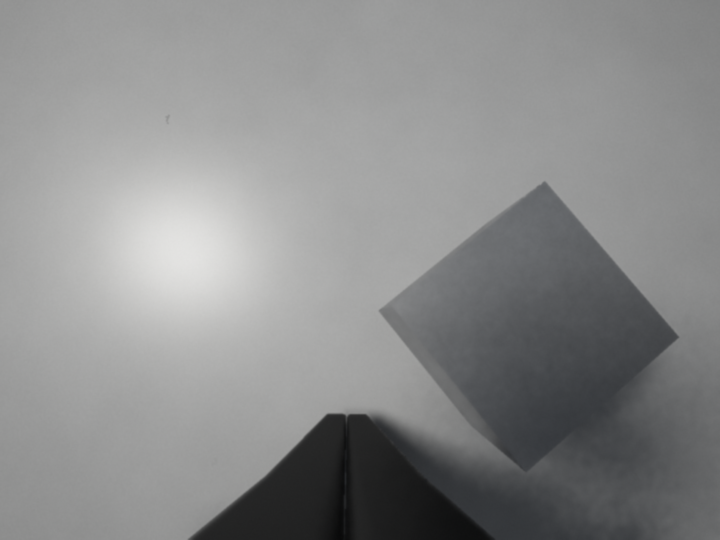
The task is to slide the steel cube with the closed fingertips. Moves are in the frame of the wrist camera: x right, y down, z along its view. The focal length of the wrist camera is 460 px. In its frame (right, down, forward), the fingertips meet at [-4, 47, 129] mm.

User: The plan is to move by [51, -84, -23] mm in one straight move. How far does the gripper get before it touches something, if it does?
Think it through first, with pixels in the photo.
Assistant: Path of the gripper's tip: [346, 438] to [565, 106]
Height above the table: 8 mm to 42 mm
After 19 mm, a finger hits the steel cube at [471, 403].
Answer: About 19 mm
